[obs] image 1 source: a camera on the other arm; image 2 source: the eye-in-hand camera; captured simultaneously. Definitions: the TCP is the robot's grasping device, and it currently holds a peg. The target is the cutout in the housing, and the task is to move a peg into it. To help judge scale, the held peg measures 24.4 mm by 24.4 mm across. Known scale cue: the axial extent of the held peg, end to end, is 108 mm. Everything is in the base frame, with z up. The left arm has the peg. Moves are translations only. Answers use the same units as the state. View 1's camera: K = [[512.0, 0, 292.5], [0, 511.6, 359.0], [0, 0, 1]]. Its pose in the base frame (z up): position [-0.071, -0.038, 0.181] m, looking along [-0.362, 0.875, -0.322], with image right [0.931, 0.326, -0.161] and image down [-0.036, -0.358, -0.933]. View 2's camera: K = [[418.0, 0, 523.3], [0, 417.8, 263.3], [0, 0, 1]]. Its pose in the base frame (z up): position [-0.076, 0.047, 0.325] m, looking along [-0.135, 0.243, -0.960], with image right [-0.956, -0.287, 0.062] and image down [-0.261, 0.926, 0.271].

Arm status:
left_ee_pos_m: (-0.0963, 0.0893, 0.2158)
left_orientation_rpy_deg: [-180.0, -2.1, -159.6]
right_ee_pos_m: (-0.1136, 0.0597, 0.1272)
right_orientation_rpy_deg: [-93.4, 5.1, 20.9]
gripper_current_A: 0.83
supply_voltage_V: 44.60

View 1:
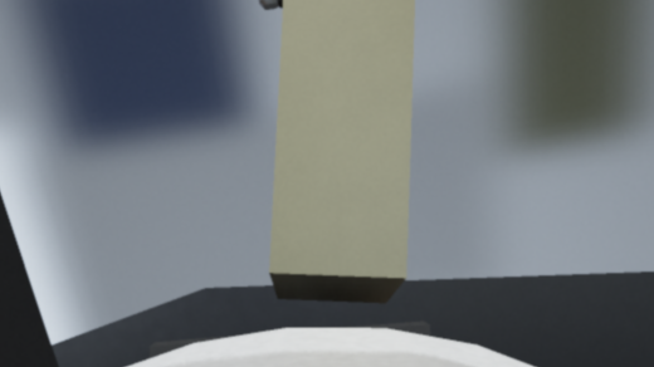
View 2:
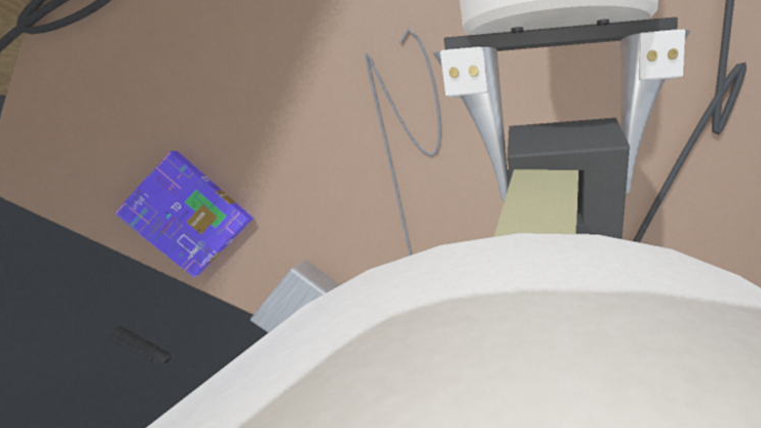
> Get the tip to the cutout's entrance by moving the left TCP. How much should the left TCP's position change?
(-0.0046, 0.0013, -0.0112)
